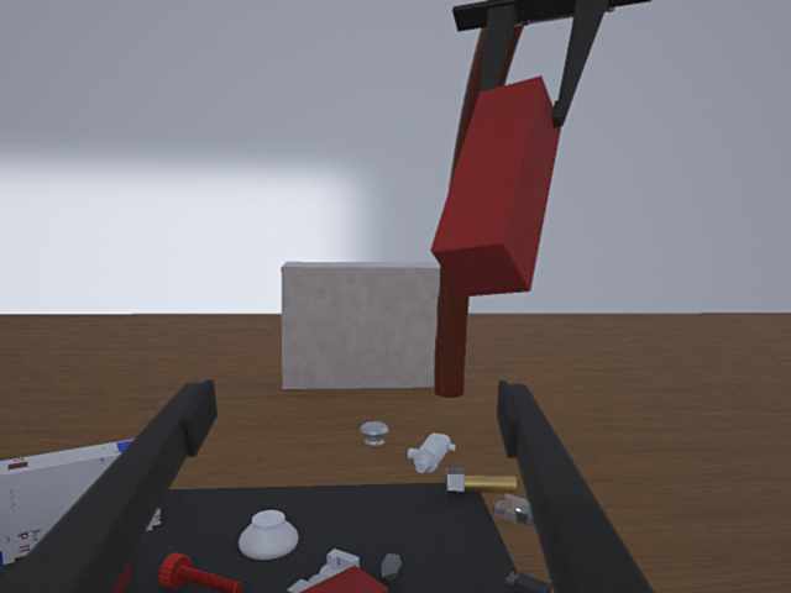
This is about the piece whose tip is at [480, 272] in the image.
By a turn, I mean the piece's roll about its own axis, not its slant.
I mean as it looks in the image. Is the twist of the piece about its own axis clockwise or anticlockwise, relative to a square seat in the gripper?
anticlockwise
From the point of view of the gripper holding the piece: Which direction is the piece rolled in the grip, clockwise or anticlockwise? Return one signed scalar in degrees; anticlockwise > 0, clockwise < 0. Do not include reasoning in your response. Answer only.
-10
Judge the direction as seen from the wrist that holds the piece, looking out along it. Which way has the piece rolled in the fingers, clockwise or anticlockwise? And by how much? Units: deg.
clockwise, 10°
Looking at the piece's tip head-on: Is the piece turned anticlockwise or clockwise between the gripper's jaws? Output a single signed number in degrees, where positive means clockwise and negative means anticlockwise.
-10
